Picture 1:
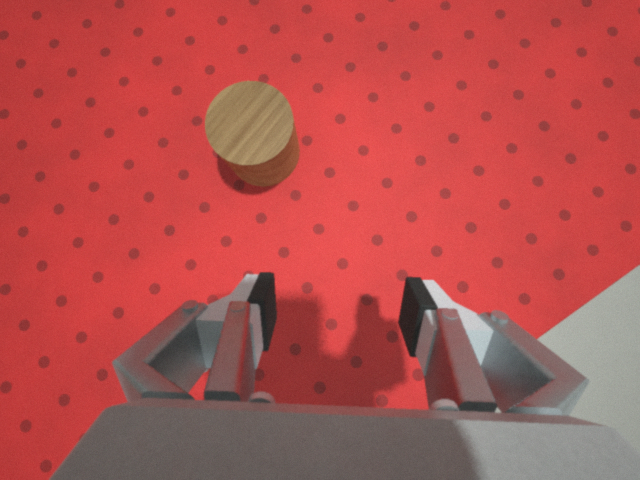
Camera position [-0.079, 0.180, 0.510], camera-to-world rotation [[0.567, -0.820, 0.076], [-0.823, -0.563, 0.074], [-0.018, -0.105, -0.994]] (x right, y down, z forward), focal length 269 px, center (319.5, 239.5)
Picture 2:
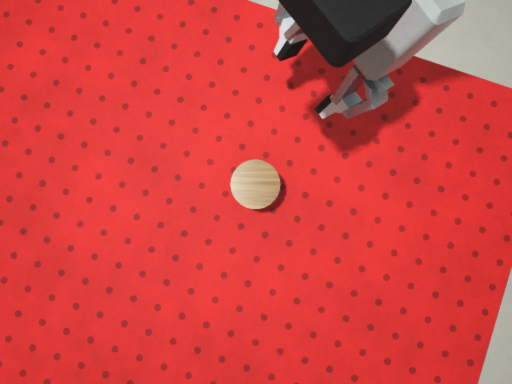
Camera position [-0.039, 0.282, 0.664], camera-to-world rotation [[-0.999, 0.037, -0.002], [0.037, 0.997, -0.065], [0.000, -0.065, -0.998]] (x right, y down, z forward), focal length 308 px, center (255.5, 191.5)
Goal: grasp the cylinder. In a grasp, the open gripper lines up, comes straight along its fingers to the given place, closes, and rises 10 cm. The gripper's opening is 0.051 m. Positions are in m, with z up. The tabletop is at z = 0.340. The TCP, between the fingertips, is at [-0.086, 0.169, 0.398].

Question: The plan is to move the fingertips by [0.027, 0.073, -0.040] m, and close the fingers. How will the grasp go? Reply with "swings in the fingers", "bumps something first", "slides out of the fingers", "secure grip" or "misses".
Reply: slides out of the fingers

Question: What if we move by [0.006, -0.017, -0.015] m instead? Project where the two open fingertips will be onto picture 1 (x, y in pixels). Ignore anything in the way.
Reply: [319, 303] and [430, 307]
